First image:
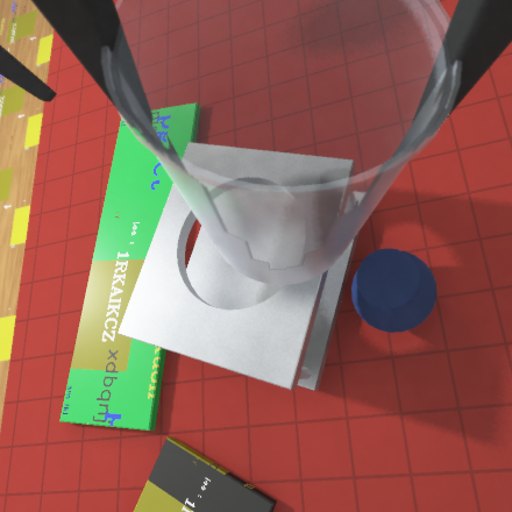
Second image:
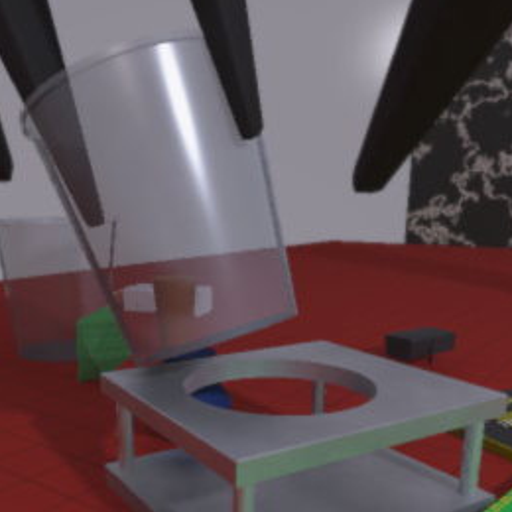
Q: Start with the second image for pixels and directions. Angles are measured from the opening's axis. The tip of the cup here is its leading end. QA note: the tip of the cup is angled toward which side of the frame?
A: Right

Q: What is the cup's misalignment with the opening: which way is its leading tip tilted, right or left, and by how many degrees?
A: Right, 18.5 degrees

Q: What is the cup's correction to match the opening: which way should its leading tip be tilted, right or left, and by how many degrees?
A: Left, 18.5 degrees

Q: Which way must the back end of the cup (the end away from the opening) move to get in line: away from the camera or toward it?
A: Toward it

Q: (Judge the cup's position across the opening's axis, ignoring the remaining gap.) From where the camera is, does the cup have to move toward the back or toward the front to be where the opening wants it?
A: front

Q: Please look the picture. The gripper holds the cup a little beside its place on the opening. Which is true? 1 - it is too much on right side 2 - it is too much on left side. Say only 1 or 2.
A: 2

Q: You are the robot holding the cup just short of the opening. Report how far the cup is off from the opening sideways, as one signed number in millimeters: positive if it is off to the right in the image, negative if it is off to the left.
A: -19.3 mm

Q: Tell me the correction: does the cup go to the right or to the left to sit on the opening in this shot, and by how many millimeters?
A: To the right, 19.3 millimeters
